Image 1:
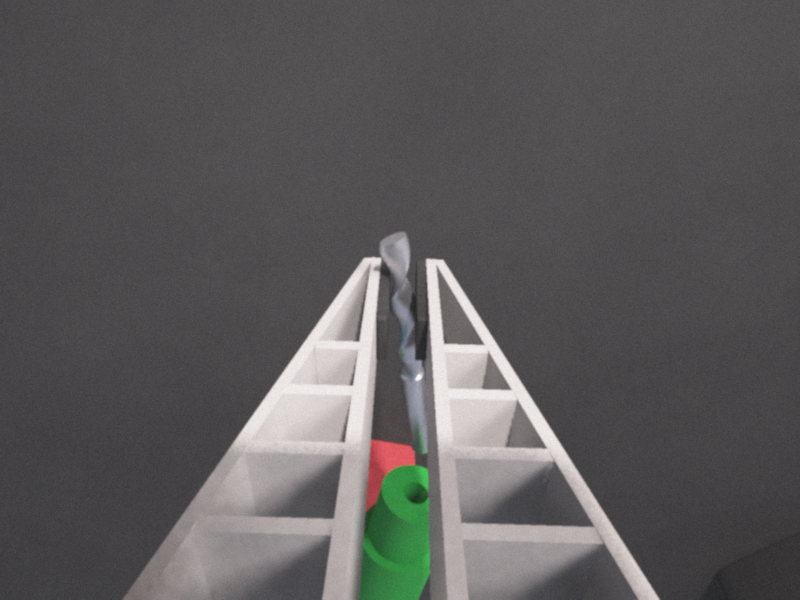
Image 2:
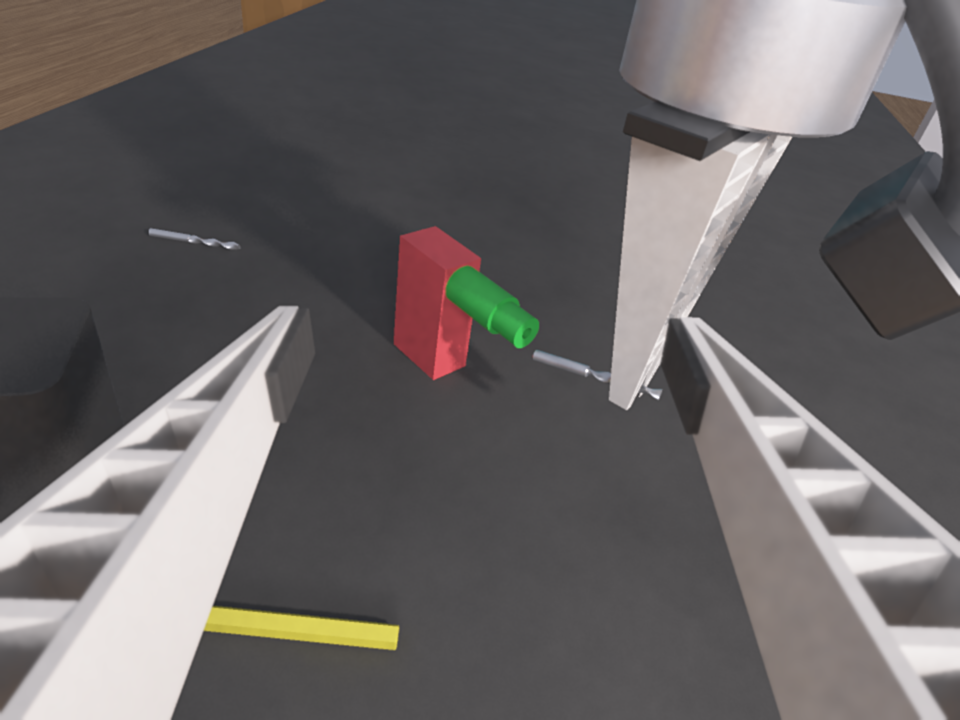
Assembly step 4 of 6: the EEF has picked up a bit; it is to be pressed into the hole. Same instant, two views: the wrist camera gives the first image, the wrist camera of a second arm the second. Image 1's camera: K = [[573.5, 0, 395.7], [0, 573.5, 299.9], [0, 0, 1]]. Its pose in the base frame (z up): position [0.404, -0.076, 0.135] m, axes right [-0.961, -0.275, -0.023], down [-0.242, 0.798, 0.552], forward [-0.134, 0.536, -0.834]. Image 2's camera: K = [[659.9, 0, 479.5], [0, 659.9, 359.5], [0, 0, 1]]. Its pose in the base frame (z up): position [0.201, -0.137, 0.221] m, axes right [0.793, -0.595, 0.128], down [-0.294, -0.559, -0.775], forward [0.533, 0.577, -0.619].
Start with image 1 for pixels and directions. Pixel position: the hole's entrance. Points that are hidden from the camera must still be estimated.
(415,492)
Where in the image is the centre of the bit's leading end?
(421,445)
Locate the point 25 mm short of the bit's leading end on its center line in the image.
(411,371)
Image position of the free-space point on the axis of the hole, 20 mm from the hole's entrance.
(439,428)
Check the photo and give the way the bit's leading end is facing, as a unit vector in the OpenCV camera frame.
[0.11, 0.74, 0.66]
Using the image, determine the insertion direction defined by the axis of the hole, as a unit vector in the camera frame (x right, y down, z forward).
[-0.21, 0.81, 0.54]
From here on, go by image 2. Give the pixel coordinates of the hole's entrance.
(526,333)
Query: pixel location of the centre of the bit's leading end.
(534,354)
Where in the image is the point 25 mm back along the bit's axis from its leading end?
(587,371)
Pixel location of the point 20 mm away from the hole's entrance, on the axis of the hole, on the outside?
(559,358)
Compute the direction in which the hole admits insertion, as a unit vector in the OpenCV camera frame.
[-0.65, -0.54, 0.54]
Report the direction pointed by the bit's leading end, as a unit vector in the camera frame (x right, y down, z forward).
[-0.86, -0.29, 0.42]
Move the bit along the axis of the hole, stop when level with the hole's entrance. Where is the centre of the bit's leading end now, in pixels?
(524,346)
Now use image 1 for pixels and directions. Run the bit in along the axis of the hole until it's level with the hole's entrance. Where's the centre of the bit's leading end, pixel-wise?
(414,465)
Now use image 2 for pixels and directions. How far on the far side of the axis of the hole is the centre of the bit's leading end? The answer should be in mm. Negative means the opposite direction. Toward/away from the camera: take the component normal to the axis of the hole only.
5.1
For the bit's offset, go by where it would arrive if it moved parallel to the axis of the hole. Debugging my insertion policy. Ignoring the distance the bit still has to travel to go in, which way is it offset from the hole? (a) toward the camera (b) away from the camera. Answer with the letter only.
b
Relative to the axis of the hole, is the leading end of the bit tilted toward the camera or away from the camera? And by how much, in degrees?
8° toward
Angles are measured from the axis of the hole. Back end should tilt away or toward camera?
toward
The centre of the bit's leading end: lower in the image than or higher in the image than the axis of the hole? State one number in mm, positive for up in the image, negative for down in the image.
-5.3
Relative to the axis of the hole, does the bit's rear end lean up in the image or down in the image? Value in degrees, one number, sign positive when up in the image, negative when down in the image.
19
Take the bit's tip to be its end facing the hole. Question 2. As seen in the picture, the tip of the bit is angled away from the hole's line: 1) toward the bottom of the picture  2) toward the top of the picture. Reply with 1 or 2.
1
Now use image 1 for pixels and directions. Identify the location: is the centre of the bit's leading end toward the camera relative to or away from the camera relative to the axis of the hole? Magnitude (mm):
7.0 mm away
